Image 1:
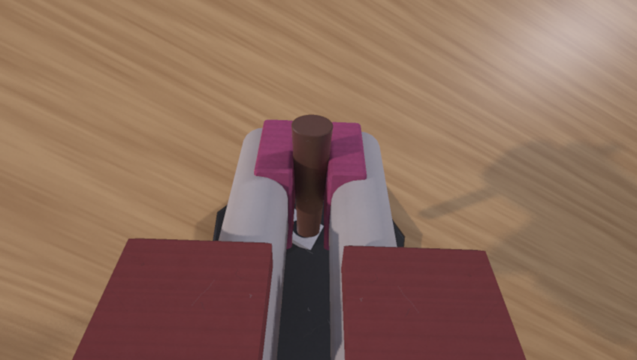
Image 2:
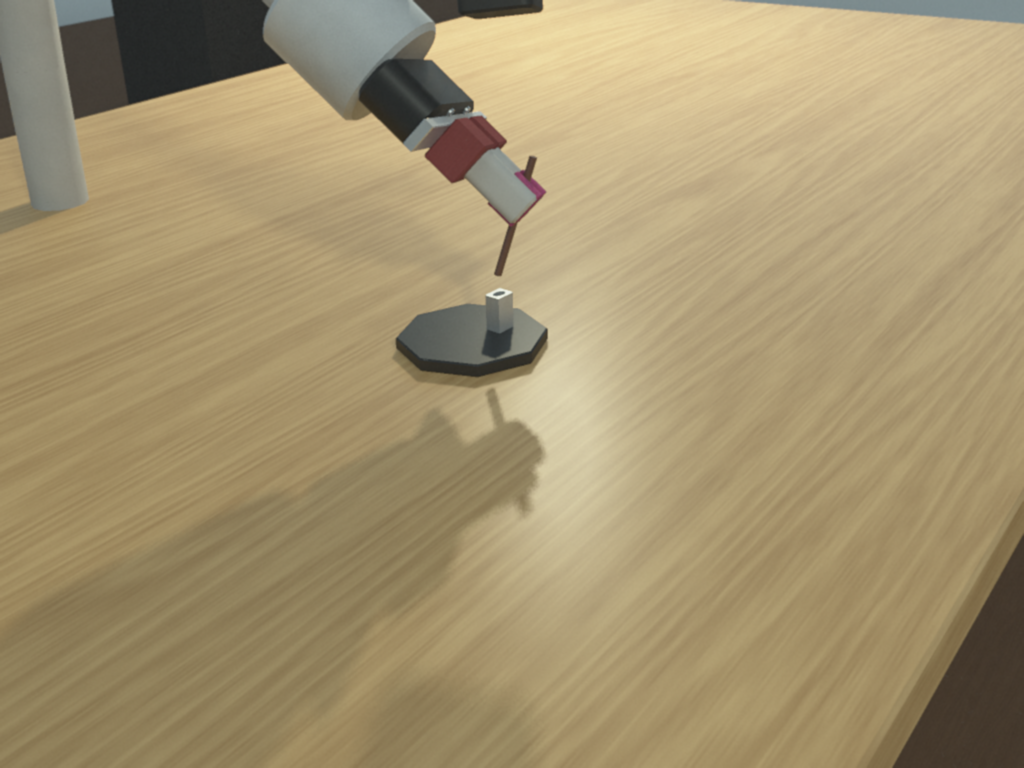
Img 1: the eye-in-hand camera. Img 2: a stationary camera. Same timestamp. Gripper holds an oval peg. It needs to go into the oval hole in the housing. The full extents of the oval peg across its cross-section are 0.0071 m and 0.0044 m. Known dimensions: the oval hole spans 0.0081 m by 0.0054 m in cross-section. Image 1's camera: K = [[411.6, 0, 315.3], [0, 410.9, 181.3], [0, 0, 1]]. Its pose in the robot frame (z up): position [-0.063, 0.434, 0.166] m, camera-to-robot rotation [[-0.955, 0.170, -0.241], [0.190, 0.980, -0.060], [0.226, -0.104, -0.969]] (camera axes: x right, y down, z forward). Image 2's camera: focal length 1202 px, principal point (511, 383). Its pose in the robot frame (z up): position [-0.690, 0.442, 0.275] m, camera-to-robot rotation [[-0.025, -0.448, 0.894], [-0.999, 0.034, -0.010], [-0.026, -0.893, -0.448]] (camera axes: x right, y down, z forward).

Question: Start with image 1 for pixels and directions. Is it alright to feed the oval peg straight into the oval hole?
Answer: Not yet. Swing the oval peg's tail end 11° to the right and 16° toward the bottom of the picture, pivoting on its leading end. Twist it 26° clockwise, as seen from its tail end. Then push it straight in.
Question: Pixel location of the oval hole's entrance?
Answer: (302, 229)
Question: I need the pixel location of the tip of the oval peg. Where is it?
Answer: (308, 230)
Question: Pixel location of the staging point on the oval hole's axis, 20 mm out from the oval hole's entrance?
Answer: (315, 229)
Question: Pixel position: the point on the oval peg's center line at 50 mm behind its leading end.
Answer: (310, 164)
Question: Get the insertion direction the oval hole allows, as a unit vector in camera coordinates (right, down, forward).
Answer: [-0.23, 0.10, 0.97]
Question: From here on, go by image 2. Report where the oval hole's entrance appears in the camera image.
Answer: (499, 293)
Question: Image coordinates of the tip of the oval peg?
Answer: (497, 274)
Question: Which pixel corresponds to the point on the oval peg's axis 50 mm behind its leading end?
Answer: (524, 185)
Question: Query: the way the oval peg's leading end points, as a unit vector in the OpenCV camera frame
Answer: [-0.29, 0.91, 0.30]
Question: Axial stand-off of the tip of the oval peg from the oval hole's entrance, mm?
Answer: 10.7 mm
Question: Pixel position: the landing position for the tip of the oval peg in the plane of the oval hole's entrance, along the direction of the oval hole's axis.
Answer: (498, 293)
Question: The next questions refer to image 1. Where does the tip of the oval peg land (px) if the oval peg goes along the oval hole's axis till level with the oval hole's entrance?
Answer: (301, 230)
